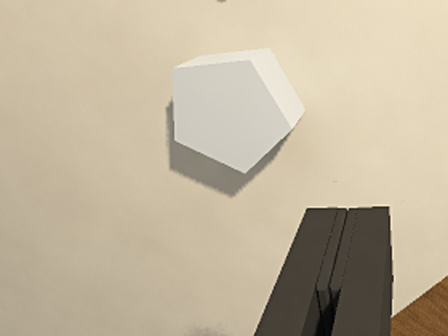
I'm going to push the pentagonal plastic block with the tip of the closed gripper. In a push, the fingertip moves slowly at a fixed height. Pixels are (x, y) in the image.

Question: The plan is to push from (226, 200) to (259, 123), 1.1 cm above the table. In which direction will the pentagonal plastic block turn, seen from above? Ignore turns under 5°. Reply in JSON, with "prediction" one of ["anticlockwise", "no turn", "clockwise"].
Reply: {"prediction": "anticlockwise"}
